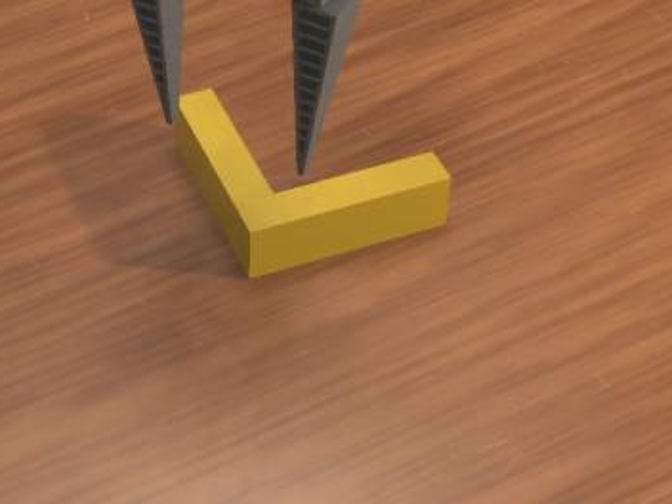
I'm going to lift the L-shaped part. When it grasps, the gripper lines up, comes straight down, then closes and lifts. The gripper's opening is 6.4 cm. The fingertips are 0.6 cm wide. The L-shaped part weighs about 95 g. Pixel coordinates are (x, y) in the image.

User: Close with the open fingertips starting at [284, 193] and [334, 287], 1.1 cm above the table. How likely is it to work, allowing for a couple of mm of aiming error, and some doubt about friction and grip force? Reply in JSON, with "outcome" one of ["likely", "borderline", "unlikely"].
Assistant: {"outcome": "likely"}
